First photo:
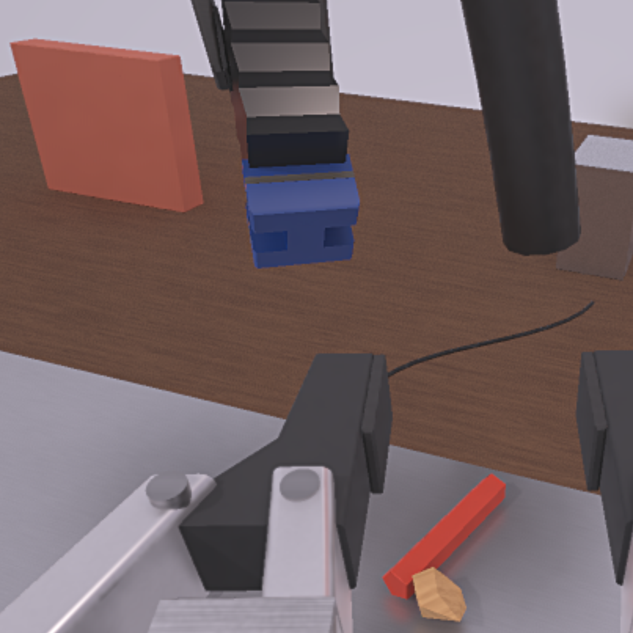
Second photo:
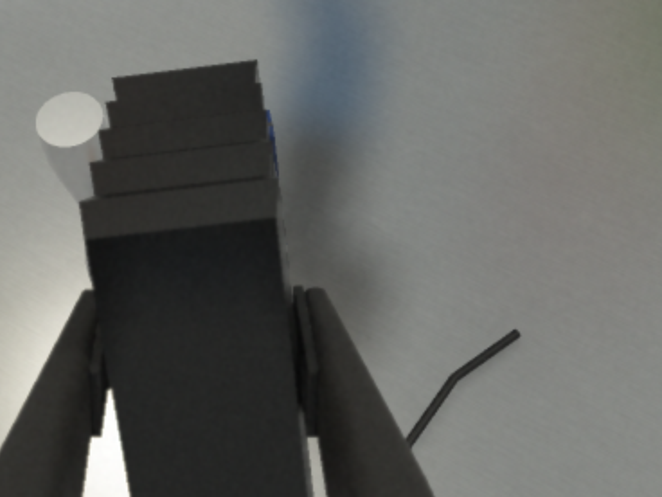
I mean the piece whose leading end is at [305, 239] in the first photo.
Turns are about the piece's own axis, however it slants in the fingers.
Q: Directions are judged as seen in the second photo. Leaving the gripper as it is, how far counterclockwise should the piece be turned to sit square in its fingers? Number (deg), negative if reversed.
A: -7
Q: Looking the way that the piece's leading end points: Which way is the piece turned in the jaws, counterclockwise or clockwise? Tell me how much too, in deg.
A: Counterclockwise, 7°
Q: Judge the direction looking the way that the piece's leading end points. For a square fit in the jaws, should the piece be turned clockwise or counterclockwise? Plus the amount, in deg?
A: Clockwise, 7°
